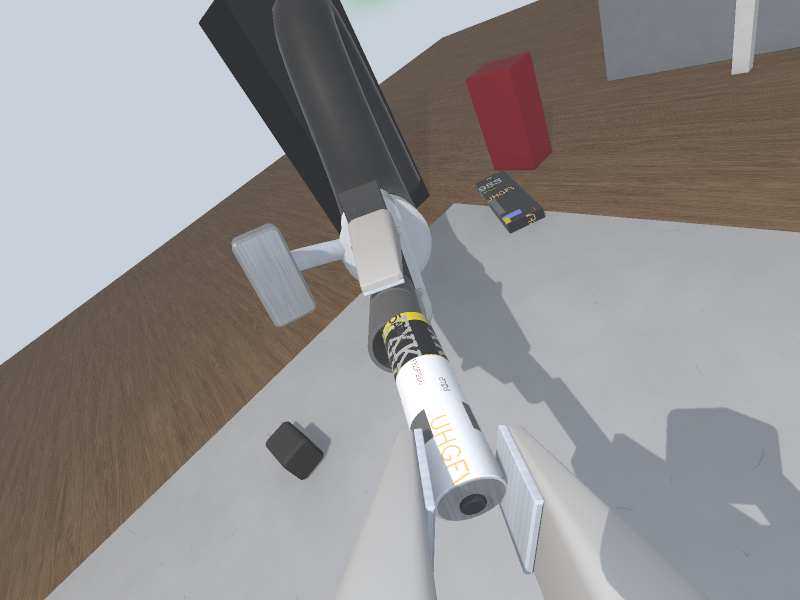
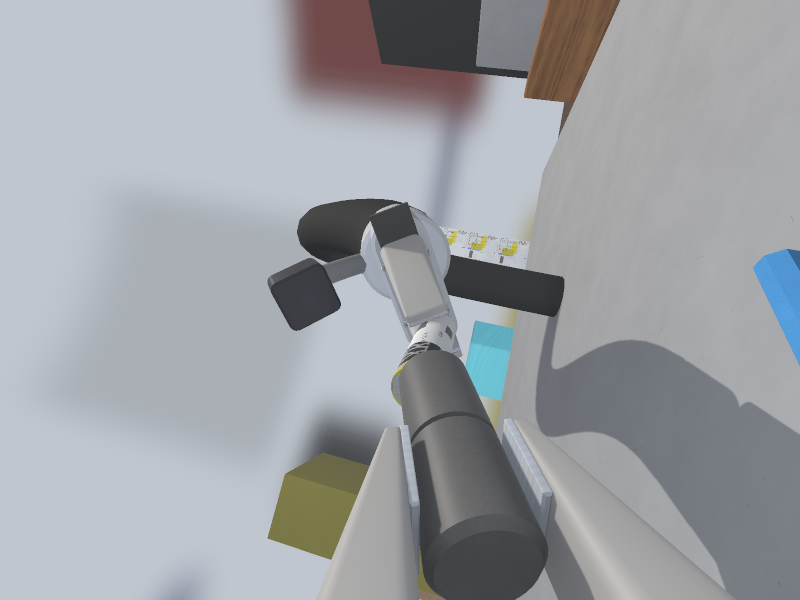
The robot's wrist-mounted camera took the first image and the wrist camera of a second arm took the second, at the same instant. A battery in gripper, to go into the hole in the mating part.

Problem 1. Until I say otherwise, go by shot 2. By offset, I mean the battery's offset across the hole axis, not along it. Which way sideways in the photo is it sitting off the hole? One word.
left

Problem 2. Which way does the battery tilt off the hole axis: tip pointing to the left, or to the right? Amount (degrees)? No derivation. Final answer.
15° left

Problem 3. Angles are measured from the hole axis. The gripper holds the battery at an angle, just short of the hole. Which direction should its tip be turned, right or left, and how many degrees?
Right, 15 degrees

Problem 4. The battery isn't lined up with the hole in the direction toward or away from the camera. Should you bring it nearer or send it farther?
Nearer

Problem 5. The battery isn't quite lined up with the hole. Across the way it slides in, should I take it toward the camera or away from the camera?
toward

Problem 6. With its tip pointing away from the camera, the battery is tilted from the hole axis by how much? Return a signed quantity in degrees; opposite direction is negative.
-8

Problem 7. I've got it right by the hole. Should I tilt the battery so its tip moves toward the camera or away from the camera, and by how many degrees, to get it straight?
Tip away from the camera, 8°
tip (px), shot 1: (406, 331)
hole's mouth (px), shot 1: (399, 346)
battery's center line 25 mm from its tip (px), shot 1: (431, 396)
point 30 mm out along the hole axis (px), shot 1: (406, 406)
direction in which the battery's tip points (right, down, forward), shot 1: [-0.22, -0.54, 0.81]
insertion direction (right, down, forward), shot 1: [-0.06, -0.33, 0.94]
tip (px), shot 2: (415, 389)
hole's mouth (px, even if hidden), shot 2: (433, 381)
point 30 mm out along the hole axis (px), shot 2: (419, 333)
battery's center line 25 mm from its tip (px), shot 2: (428, 353)
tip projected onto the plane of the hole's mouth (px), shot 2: (416, 394)
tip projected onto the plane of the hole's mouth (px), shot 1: (406, 328)

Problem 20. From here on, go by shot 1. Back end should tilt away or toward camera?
toward

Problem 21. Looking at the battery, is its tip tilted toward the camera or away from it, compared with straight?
toward
